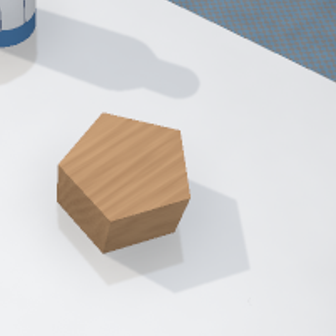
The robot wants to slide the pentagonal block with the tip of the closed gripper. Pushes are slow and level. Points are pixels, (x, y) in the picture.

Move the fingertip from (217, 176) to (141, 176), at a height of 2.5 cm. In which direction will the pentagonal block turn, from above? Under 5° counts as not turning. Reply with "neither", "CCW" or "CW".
neither
